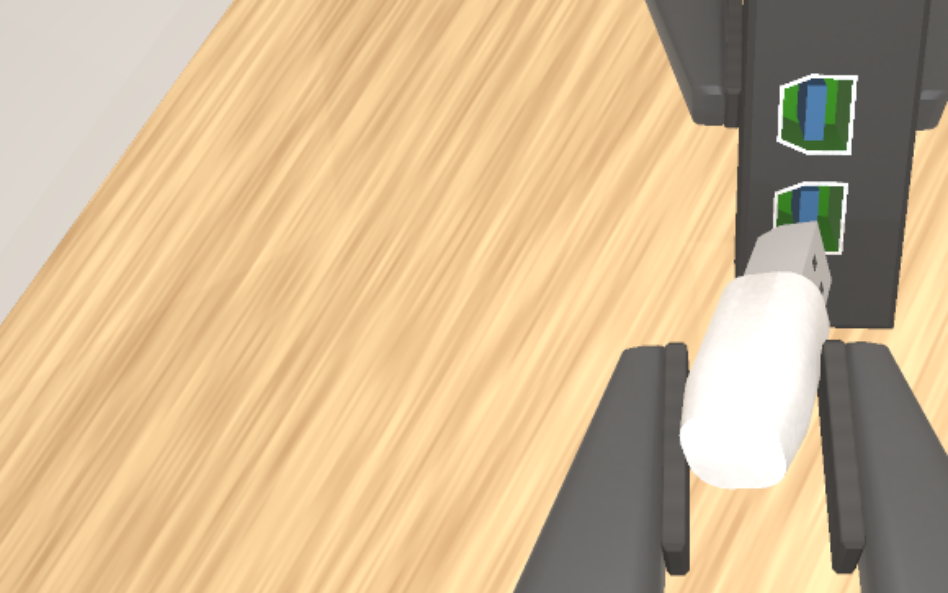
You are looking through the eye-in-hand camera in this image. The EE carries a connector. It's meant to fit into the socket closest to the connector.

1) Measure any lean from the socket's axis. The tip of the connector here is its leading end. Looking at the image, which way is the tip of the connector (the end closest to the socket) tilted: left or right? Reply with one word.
right

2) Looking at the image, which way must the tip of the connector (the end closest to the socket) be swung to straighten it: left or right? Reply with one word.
left

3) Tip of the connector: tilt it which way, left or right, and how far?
15° to the left

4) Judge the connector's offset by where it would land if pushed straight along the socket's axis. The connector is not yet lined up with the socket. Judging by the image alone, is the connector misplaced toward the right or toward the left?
Toward the left

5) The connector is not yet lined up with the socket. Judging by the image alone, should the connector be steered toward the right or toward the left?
Toward the right

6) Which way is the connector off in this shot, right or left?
It's off to the left.

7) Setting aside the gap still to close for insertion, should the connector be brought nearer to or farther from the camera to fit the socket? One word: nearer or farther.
nearer

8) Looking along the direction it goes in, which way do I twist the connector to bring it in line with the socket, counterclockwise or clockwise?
Twist it 16° clockwise.

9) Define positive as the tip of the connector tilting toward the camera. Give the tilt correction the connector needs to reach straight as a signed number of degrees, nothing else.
-5

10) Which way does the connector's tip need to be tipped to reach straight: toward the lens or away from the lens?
Away from the lens, by 5°.

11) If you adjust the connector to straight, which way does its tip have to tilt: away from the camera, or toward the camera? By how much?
Away from the camera, 5 degrees
